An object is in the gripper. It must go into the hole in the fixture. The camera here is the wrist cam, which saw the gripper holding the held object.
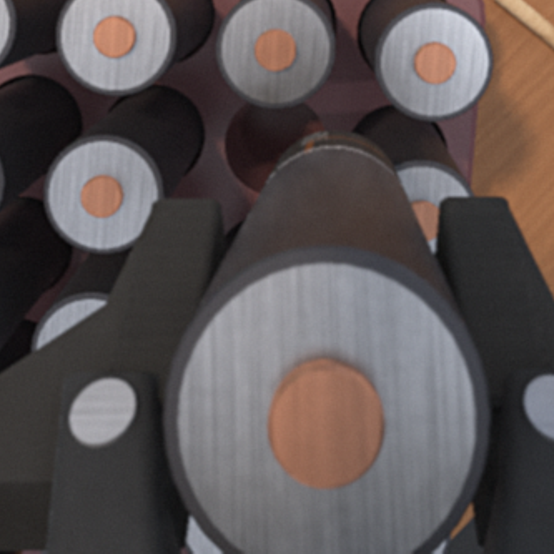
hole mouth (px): (275, 145)
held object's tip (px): (334, 199)
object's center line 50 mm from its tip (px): (330, 310)
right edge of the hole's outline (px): (327, 144)
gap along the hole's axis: 58.2 mm
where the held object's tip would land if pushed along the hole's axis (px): (329, 113)

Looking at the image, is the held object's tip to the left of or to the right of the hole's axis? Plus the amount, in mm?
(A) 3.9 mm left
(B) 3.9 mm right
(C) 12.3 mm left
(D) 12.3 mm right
D

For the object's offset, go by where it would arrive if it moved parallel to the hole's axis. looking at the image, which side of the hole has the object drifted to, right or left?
right

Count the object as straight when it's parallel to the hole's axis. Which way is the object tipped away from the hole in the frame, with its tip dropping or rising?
dropping

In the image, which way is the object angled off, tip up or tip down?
Tip down

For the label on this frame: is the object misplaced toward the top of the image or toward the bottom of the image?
Top

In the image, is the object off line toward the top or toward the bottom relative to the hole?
Toward the top

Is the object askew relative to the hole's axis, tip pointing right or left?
right
